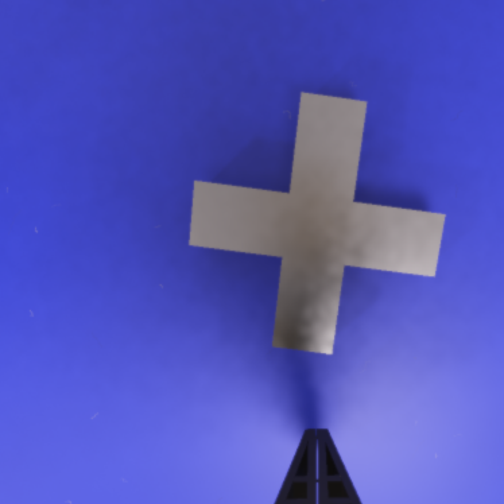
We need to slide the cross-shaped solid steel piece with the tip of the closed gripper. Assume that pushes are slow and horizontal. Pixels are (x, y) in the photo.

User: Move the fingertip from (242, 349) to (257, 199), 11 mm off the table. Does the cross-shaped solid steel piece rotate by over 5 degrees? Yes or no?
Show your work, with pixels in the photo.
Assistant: In the photo, it goes mostly up.
The center of mass is at (317, 229).
The push's line passes left of the center of mass.
Pushing up, left of the center of mass, turns it clockwise.
Answer: Yes
